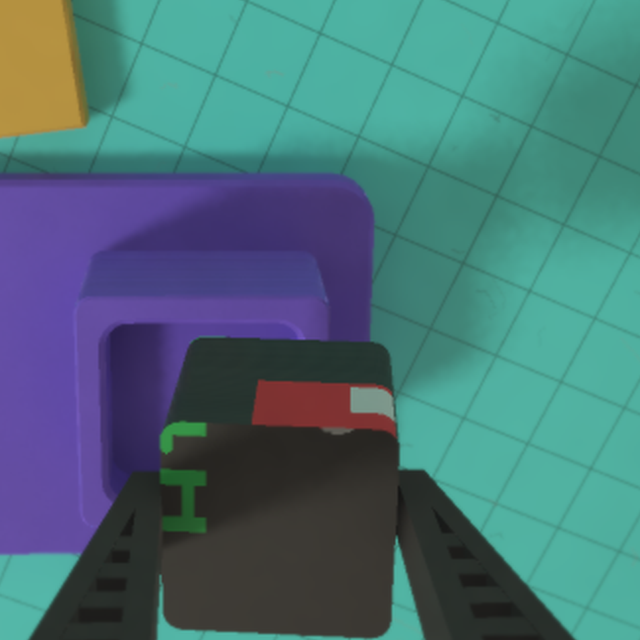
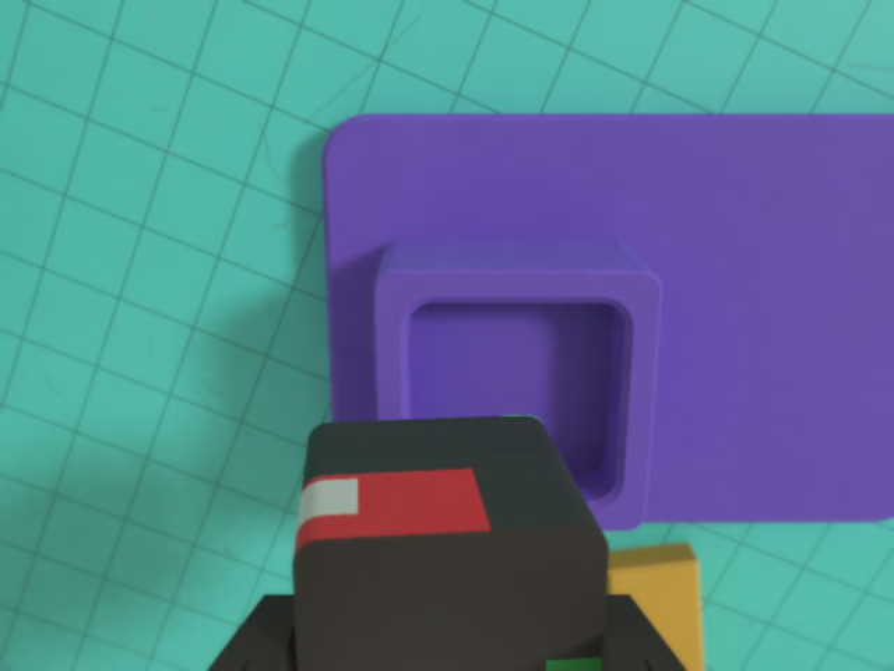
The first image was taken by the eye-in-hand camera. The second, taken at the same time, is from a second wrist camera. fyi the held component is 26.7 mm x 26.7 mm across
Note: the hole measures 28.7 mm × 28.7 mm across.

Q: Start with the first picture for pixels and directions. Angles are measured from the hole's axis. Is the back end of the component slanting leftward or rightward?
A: It slants leftward.
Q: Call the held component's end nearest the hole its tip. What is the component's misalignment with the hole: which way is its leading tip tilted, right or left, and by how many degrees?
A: Right, 6 degrees
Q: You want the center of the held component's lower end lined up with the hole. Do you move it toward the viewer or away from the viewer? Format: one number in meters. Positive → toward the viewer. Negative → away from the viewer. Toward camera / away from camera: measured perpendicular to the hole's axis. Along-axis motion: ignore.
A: -0.0059
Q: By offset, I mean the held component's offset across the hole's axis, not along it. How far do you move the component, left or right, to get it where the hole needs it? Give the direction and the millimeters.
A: 11.7 mm left
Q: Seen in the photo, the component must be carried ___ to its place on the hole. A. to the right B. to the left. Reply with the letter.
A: B
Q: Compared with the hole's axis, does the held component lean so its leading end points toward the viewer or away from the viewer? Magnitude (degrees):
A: 0°
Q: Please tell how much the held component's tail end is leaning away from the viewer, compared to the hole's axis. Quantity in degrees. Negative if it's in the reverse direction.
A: 0
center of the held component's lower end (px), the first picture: (286, 432)
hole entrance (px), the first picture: (202, 415)
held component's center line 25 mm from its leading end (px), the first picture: (278, 528)
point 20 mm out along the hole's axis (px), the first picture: (202, 477)
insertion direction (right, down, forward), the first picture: [-0.04, -0.29, 0.96]
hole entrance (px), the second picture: (514, 407)
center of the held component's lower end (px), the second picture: (428, 527)
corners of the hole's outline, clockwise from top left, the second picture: (406, 304), (627, 304), (615, 504), (409, 504)
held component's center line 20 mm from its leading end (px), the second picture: (446, 630)
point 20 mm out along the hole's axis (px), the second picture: (527, 472)
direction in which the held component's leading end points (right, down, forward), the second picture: [-0.10, -0.27, 0.96]
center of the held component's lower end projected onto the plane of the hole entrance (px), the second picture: (431, 453)
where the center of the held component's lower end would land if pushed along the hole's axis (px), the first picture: (278, 373)
